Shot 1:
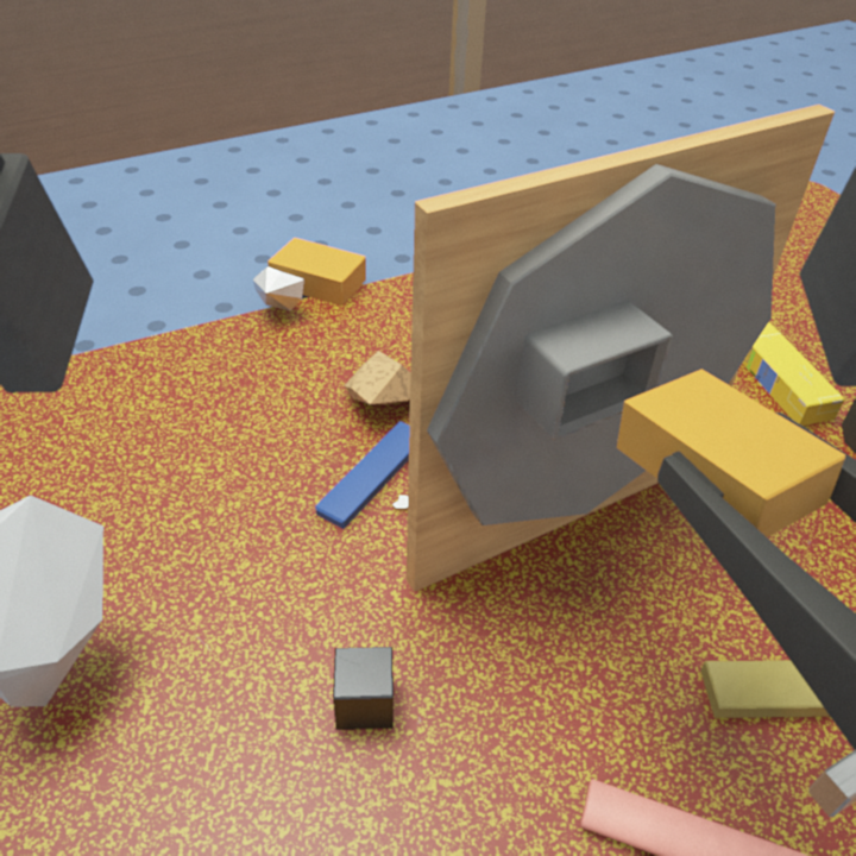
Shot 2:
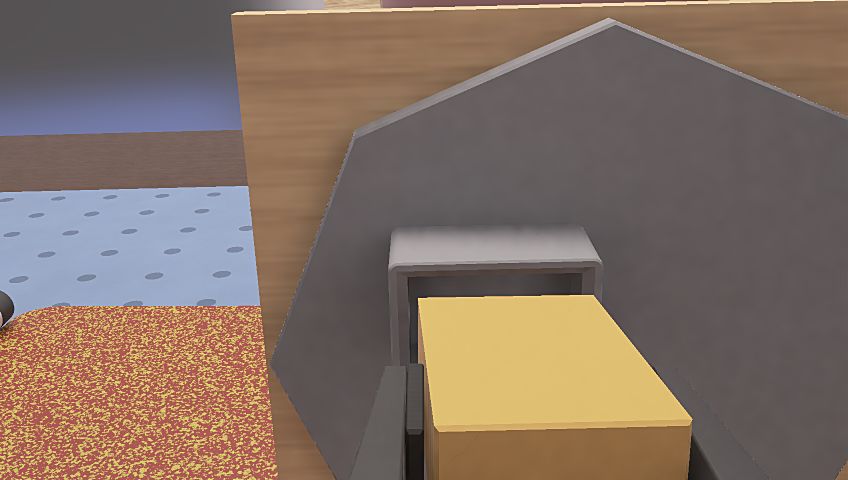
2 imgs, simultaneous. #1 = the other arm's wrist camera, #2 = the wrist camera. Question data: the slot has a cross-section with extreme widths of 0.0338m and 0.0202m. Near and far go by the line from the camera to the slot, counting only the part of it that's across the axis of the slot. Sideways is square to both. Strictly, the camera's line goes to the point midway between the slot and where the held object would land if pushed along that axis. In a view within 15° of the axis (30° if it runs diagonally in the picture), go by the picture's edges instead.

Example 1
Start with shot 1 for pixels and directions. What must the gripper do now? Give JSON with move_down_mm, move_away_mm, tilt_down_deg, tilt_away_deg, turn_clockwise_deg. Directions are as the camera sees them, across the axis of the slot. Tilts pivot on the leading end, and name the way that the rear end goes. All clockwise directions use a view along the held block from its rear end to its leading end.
{"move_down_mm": 4.4, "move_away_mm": 4.9, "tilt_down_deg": 6, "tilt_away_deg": 3, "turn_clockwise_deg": -1}
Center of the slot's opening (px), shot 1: [613, 388]
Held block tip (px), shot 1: [658, 407]
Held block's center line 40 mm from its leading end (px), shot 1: [773, 484]
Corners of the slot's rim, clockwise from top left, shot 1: [574, 378], [663, 346], [648, 396], [563, 429]
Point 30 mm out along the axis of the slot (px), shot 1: [681, 449]
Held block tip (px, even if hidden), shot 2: [504, 340]
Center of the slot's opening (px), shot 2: [495, 326]
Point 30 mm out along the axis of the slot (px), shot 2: [512, 410]
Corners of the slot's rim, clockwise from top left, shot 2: [407, 281], [584, 276], [579, 370], [410, 374]
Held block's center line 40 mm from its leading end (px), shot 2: [549, 455]
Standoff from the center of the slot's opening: 18.3 mm
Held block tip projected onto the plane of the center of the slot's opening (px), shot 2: [495, 295]
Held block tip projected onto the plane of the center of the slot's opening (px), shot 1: [617, 371]
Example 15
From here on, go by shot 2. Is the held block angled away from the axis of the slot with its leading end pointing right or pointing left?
Left
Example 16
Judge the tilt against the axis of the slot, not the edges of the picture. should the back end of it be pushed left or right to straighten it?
left
